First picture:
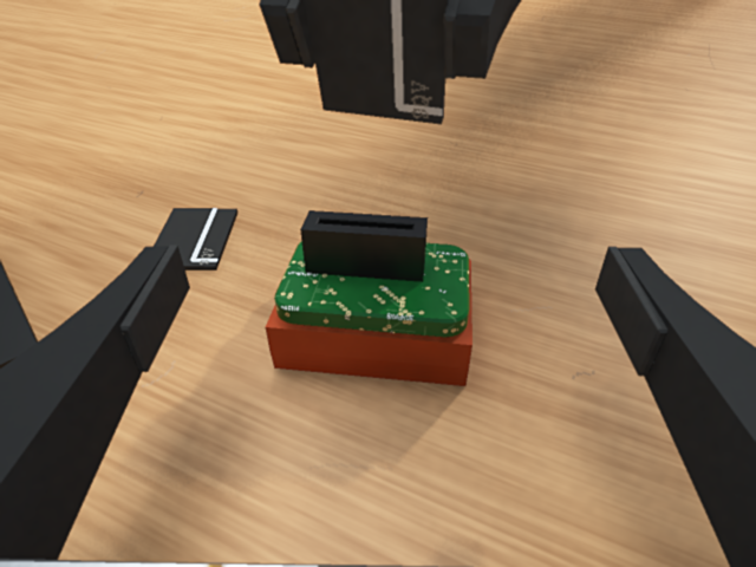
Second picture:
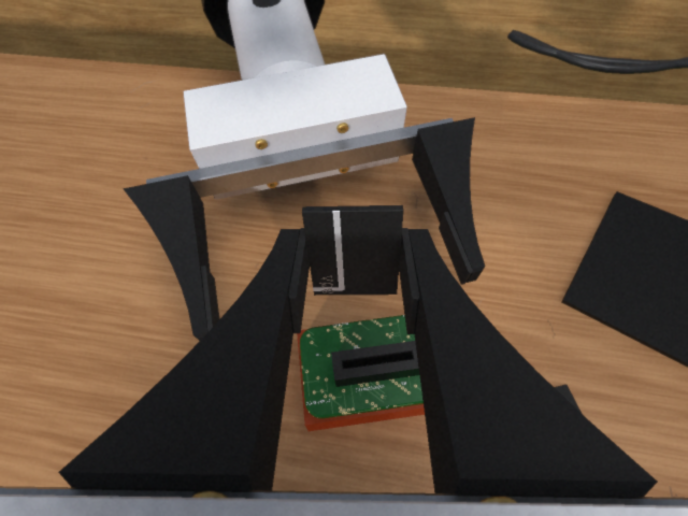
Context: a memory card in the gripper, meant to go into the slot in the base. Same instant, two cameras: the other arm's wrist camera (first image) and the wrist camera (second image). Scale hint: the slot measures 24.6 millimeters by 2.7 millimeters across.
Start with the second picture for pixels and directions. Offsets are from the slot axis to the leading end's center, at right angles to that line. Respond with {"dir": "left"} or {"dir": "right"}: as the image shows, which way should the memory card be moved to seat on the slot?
{"dir": "right"}

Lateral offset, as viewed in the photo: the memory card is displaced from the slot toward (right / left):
Left

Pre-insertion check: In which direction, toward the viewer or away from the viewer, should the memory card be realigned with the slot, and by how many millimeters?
Toward the viewer, 11 mm

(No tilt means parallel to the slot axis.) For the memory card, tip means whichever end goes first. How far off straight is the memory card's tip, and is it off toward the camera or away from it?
17°, toward the camera

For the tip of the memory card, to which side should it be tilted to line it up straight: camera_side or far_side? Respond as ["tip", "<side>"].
["tip", "far_side"]

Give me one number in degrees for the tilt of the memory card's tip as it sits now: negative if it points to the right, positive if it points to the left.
-3°

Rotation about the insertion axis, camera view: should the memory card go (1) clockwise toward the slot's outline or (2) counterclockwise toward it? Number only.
2
